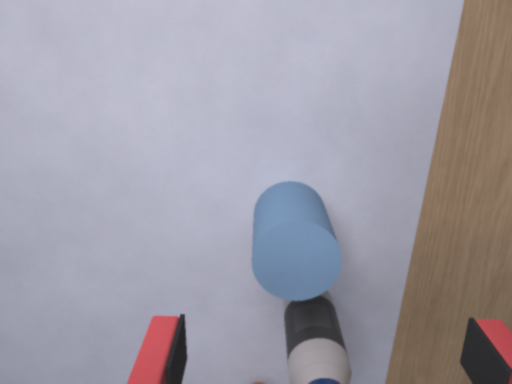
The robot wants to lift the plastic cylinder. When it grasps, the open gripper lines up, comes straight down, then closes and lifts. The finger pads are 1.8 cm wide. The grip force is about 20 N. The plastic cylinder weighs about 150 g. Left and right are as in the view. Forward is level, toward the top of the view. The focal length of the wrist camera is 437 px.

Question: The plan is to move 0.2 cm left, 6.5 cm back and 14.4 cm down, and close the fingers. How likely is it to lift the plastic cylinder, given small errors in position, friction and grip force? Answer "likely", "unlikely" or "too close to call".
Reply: unlikely

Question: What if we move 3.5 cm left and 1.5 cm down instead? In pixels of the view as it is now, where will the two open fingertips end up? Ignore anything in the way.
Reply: [97, 308] and [348, 311]
